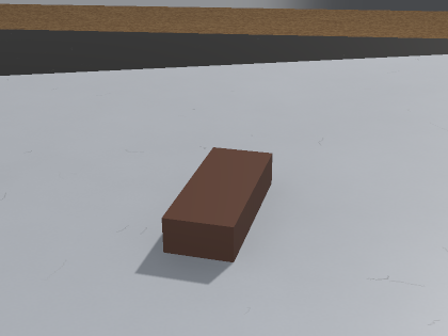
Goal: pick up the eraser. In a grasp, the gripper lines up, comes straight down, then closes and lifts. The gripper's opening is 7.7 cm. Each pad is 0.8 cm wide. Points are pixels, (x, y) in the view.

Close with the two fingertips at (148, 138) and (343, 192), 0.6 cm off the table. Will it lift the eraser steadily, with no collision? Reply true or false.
false
